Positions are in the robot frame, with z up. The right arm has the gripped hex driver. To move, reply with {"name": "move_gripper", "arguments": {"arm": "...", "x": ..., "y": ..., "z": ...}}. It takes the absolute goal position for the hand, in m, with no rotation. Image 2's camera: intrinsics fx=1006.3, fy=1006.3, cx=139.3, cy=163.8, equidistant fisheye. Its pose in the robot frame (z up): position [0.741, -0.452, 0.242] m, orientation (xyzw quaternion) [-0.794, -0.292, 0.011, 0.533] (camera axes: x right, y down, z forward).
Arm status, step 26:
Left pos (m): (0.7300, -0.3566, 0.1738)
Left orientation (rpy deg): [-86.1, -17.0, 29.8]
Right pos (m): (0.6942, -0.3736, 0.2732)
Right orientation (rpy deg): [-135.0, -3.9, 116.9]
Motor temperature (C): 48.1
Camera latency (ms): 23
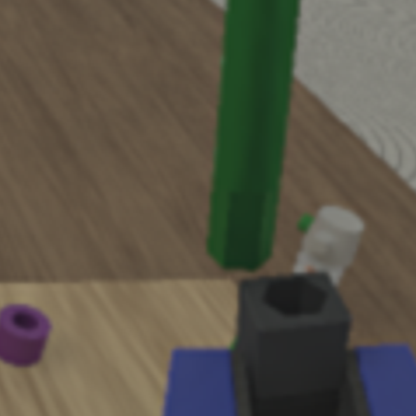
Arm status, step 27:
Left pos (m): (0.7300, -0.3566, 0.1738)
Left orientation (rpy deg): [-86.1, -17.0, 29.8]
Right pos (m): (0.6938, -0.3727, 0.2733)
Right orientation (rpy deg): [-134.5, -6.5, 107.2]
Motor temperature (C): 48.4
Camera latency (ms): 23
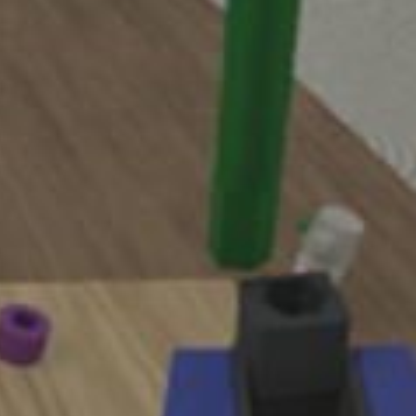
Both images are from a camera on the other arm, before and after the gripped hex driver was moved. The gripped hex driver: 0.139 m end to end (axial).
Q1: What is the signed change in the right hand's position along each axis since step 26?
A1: (-0.0004, 0.0009, 0.0001)
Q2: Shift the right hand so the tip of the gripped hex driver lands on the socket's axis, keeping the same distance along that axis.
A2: {"name": "move_gripper", "arguments": {"arm": "right", "x": 0.7010, "y": -0.3742, "z": 0.2749}}
